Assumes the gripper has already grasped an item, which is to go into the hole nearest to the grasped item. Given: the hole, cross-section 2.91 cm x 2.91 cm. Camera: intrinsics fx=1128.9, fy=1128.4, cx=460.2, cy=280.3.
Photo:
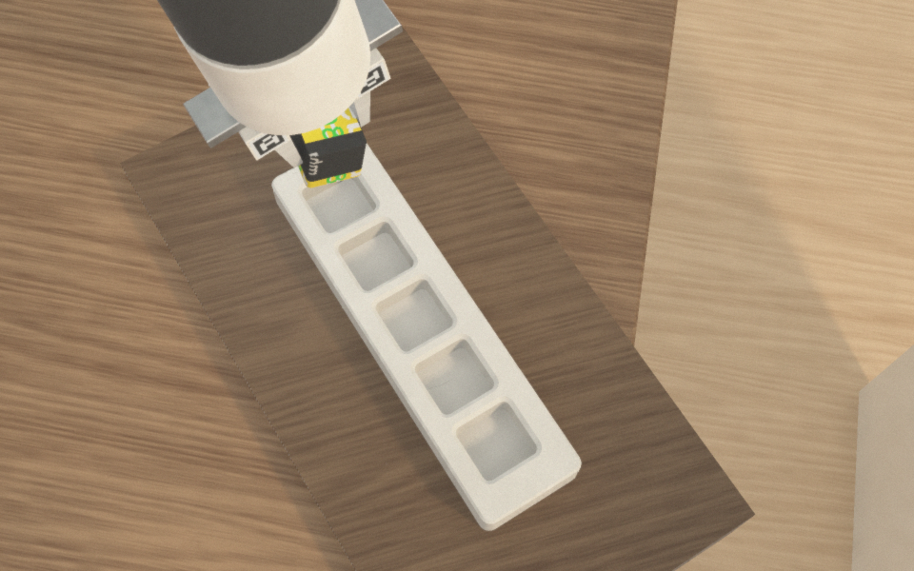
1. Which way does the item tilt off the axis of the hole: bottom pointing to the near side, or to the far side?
Near side

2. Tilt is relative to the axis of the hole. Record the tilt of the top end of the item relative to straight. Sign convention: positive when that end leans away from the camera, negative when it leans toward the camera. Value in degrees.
3°

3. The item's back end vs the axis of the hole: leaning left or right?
Right

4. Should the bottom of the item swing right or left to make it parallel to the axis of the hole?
Right

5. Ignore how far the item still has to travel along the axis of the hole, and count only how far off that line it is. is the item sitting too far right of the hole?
no

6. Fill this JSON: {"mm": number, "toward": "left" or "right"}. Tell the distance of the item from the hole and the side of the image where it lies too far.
{"mm": 3.2, "toward": "left"}

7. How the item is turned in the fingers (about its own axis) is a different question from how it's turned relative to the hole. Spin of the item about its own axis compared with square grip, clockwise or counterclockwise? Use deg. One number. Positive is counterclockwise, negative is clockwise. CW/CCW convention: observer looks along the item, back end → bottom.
-10

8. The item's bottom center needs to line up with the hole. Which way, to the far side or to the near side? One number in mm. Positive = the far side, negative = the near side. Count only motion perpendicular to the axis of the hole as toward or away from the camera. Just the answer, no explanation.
-7.3

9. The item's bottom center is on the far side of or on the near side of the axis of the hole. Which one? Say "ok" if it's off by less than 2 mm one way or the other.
Far side

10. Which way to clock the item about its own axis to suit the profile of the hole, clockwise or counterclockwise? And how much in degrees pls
Counterclockwise, 10°

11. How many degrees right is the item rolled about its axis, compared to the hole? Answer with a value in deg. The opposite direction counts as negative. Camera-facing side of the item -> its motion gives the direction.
-10

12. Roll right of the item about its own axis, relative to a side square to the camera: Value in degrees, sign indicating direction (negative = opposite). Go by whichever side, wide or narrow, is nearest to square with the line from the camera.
25

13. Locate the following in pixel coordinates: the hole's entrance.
x=338, y=197

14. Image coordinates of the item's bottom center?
x=325, y=158

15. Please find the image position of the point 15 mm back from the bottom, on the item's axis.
x=327, y=141

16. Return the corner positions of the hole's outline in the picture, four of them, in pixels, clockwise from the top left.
x=299, y=189, x=349, y=162, x=378, y=206, x=327, y=233

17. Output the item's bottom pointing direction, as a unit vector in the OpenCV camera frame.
[-0.18, 0.46, 0.87]

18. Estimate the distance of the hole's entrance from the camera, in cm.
57.2 cm

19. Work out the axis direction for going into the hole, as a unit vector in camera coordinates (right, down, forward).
[-0.02, 0.39, 0.92]

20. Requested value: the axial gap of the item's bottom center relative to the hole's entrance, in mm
27.9 mm

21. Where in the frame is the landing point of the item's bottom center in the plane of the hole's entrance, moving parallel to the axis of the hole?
x=330, y=185

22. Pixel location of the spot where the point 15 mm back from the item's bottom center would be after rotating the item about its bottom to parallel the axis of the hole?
x=322, y=143

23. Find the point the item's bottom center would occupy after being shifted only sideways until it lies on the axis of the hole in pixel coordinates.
x=334, y=170
